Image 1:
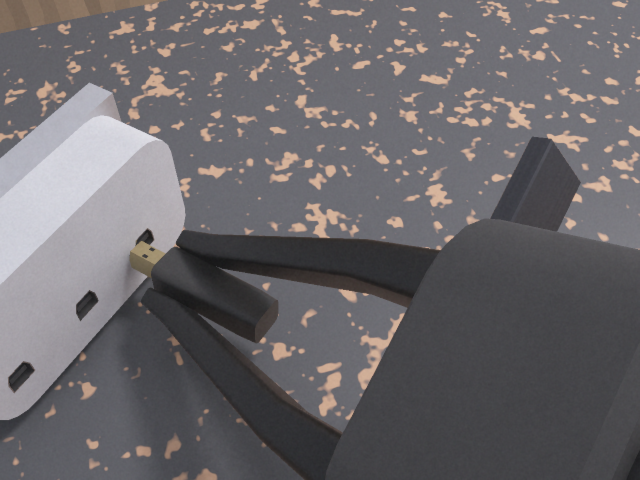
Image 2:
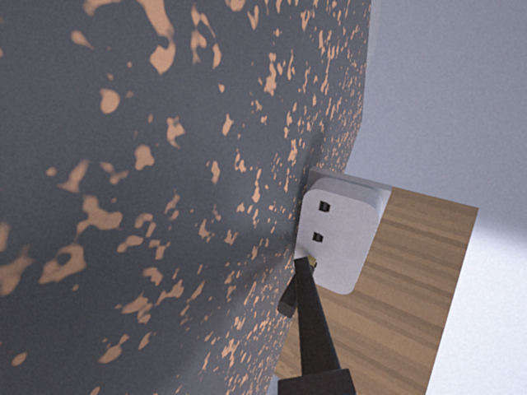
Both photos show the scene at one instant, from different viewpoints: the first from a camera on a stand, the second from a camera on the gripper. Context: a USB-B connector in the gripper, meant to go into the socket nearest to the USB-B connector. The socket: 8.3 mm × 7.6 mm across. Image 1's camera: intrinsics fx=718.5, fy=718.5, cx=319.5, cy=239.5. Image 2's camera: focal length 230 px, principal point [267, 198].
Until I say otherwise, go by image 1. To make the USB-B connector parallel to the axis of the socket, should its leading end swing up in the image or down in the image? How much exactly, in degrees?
0°

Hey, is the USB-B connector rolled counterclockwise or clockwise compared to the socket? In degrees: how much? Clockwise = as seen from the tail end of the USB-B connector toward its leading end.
5° clockwise

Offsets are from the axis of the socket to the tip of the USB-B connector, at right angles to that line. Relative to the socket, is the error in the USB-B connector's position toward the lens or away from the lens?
Toward the lens

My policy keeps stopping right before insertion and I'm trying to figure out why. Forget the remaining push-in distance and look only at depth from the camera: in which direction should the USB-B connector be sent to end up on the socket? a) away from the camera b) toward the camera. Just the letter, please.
a

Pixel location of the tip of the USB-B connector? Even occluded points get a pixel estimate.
[137, 252]

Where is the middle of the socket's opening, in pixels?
[144, 241]

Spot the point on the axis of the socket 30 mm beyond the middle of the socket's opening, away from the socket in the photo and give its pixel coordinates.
[215, 278]

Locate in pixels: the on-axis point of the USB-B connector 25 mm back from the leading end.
[196, 284]

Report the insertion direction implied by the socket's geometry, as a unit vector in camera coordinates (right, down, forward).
[-0.86, -0.40, 0.31]

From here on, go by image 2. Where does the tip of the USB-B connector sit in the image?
[311, 259]

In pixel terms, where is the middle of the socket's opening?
[312, 263]

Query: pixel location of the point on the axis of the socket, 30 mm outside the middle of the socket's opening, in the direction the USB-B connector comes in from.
[298, 289]

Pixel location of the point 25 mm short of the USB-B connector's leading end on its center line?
[300, 280]

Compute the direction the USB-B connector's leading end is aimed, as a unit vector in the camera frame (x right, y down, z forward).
[0.48, -0.44, 0.76]

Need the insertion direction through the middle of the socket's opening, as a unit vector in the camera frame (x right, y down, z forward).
[0.48, -0.44, 0.75]

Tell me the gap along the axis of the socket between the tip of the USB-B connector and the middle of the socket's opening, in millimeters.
0

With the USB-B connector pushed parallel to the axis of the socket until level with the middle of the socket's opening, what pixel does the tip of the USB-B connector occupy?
[312, 259]

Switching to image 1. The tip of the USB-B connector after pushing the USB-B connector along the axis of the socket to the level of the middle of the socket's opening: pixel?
[136, 252]

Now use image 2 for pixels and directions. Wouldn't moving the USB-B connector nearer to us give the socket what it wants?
No

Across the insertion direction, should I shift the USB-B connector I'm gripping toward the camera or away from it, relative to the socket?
I should shift it away from the camera.
